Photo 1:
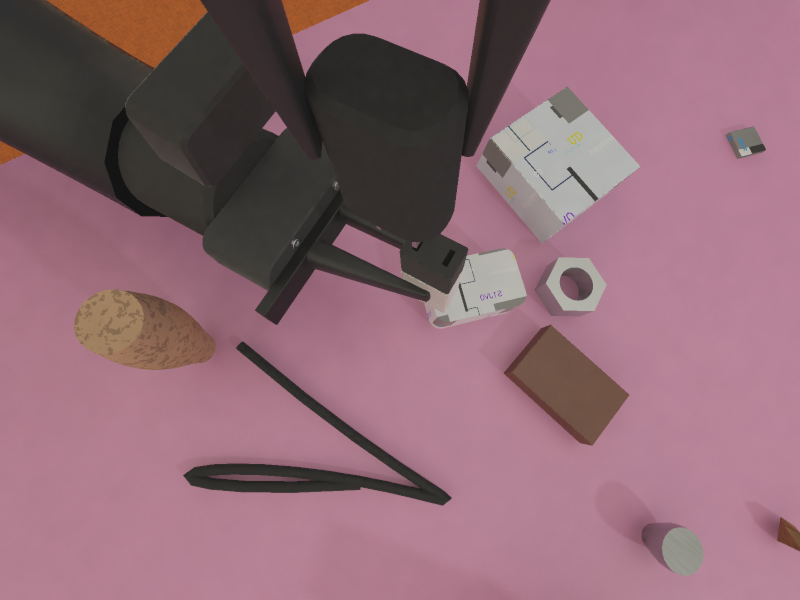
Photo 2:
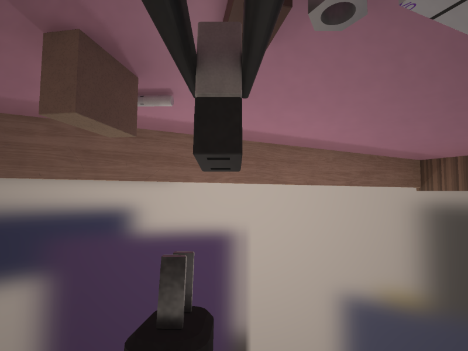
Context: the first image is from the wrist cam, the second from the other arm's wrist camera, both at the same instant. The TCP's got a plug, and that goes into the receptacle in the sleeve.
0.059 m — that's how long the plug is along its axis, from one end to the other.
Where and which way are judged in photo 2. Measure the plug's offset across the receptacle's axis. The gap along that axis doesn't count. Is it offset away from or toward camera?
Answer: Toward

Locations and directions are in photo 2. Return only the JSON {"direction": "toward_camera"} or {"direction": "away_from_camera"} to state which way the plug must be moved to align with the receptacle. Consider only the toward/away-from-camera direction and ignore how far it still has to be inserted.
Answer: {"direction": "away_from_camera"}

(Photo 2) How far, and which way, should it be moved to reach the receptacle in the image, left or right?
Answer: 11.4 mm right

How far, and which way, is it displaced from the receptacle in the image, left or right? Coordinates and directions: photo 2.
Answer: 11.4 mm left

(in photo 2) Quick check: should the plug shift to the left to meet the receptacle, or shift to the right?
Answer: It should shift to the right.
